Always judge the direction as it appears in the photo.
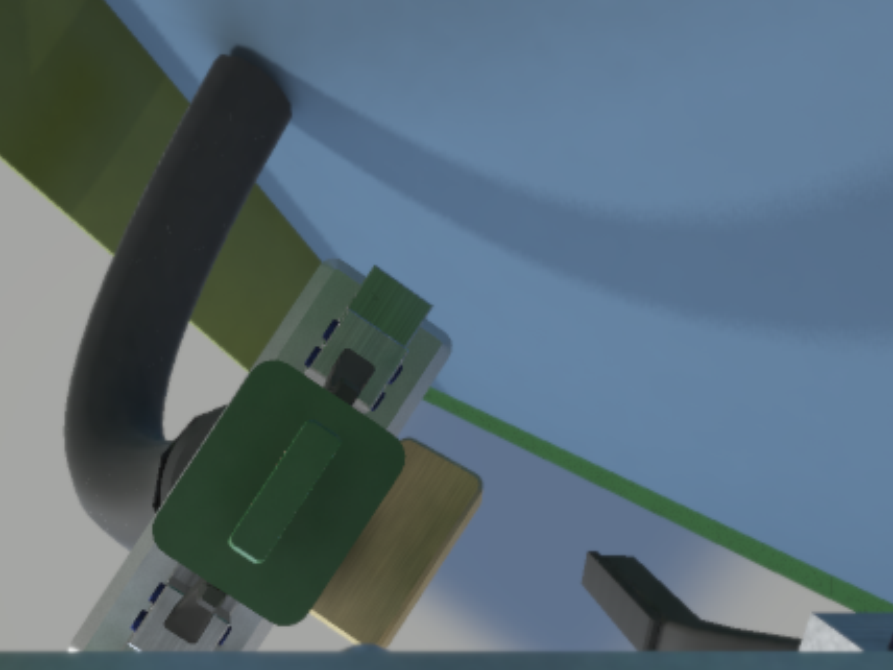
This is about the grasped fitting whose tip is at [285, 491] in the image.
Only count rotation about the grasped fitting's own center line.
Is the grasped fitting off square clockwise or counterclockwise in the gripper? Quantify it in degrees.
0°
